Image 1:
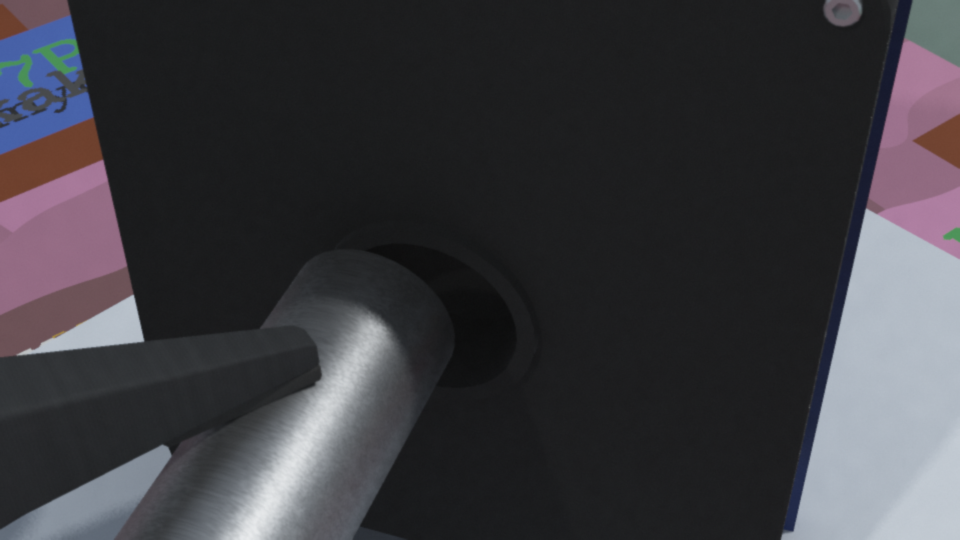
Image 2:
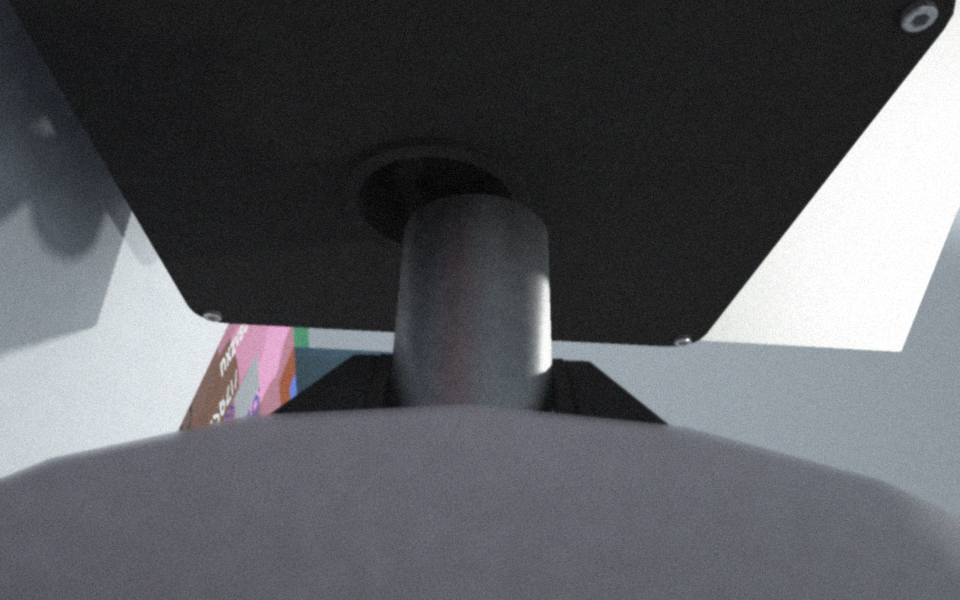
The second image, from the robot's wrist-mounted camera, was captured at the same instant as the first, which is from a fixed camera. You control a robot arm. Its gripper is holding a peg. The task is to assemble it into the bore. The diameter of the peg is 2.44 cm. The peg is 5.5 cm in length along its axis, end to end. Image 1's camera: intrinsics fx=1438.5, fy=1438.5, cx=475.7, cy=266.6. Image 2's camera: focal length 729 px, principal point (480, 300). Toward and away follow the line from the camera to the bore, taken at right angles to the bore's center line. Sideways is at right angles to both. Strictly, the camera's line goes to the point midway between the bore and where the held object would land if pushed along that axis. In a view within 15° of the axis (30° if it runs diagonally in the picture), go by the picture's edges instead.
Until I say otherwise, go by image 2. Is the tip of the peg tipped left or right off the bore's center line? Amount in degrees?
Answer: 0°
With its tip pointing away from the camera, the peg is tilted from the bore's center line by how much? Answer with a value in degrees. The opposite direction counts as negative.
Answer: 2
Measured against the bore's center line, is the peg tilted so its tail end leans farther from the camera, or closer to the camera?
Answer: closer
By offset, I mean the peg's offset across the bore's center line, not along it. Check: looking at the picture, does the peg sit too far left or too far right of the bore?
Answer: Too far right
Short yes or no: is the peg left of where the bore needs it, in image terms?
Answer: No
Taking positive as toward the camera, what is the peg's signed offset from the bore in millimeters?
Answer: +4.1 mm
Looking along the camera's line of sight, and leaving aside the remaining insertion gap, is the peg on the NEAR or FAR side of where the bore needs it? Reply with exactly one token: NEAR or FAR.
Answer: NEAR
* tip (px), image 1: (374, 317)
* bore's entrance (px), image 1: (425, 318)
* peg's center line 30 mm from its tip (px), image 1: (278, 472)
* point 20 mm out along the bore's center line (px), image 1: (375, 413)
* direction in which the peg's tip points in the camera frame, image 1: [0.35, -0.63, 0.69]
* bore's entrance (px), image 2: (435, 207)
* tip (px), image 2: (475, 239)
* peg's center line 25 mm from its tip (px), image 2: (471, 372)
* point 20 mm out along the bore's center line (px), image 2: (429, 305)
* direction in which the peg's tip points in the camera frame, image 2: [0.02, -0.86, 0.51]
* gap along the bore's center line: 9.1 mm
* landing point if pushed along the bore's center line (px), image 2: (477, 196)
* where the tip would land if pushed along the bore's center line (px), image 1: (397, 276)
